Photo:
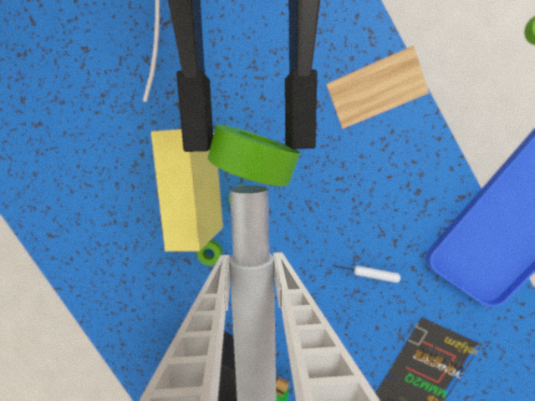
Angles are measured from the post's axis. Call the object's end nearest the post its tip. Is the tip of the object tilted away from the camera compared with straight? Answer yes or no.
yes
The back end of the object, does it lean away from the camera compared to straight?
No
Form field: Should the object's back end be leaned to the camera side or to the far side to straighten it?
The back end should be leaned 4° to the far side.
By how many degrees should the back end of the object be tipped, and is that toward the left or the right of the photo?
19°, toward the left.
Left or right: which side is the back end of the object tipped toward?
Right
